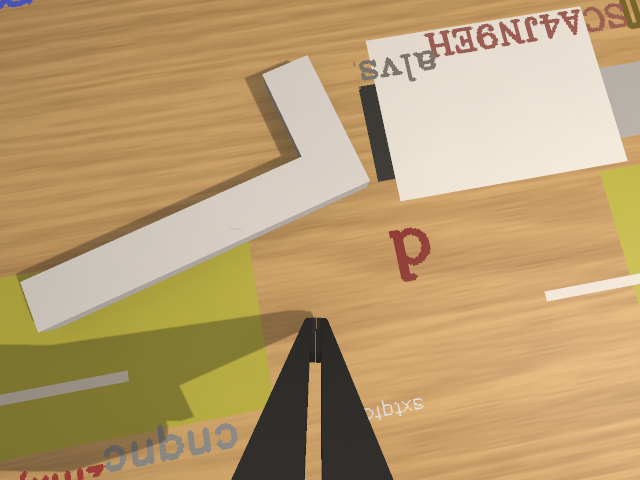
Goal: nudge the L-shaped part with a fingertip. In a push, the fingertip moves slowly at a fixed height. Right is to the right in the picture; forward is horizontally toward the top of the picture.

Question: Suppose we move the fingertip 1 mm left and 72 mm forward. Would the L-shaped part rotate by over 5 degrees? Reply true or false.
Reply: true

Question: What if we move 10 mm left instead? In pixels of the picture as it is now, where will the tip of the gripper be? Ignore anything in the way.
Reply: (294, 322)
